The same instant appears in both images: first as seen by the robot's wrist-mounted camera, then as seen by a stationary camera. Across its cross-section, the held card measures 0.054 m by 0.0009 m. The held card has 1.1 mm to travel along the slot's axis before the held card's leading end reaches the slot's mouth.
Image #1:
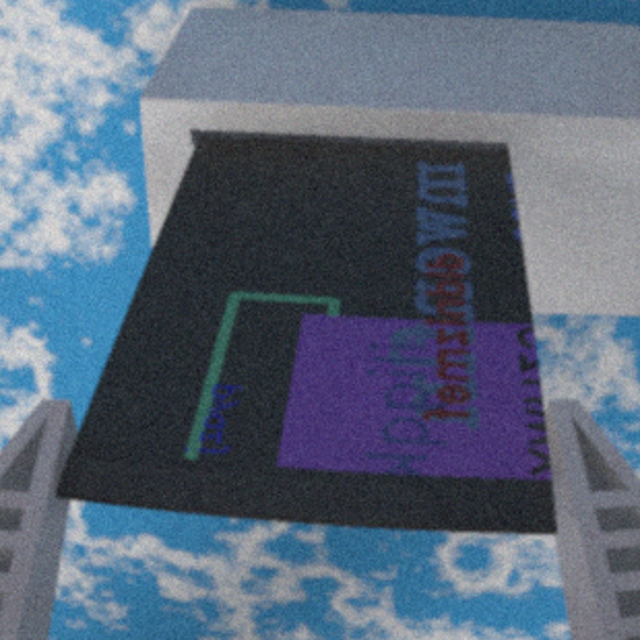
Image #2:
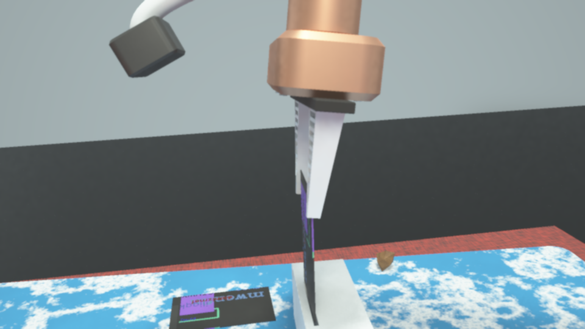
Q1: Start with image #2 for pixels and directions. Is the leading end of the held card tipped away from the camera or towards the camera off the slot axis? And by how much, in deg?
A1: 0°
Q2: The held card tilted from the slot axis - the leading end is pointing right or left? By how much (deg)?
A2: 0°
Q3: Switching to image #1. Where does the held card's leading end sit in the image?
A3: (353, 145)
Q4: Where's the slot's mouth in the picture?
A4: (349, 144)
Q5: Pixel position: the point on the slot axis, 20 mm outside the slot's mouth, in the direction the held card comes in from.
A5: (341, 202)
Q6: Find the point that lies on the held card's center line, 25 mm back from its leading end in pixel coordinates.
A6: (342, 220)
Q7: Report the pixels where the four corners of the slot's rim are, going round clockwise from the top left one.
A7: (190, 129), (511, 143), (510, 159), (191, 145)
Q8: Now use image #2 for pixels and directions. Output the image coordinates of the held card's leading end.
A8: (309, 300)
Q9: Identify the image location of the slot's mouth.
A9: (310, 301)
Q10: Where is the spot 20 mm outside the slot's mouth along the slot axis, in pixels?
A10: (309, 275)
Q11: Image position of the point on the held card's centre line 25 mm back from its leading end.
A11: (308, 267)
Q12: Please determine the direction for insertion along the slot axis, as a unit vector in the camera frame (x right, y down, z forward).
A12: [0.04, 0.96, 0.27]
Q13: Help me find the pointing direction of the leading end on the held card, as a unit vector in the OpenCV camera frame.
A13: [0.04, 0.96, 0.27]
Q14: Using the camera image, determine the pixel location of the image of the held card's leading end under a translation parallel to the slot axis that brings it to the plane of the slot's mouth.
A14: (309, 301)
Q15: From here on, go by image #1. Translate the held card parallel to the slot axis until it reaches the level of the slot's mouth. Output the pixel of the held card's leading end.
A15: (353, 142)
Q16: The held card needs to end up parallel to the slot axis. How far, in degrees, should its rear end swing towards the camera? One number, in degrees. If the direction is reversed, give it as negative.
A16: 0
